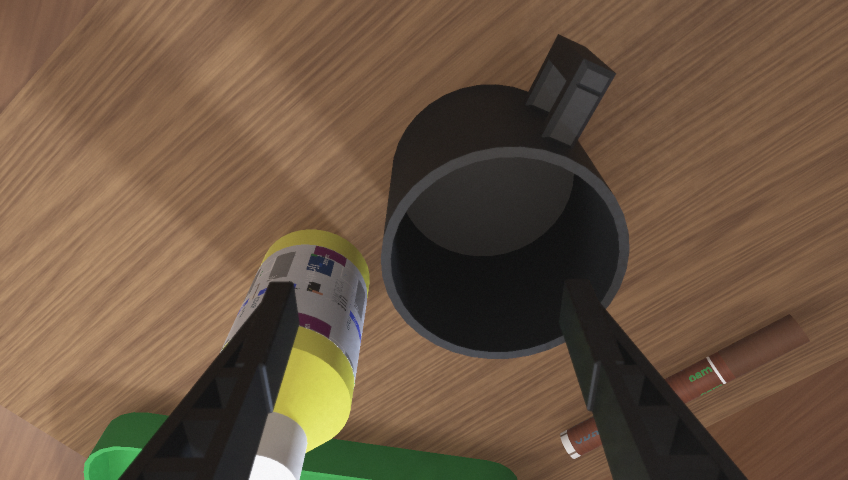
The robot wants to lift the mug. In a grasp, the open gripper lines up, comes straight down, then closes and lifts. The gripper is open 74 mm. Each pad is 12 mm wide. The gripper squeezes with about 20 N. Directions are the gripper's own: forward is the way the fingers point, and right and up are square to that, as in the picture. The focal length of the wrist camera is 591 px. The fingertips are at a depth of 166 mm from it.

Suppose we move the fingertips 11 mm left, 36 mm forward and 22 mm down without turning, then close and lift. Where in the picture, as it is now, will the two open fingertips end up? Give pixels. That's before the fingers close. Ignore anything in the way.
(292, 294) and (502, 292)

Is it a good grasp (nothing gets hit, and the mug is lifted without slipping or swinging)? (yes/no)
no

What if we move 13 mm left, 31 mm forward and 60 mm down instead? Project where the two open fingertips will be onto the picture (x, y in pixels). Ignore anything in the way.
(296, 386) and (494, 384)

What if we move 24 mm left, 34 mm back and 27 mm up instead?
(137, 295) and (493, 292)
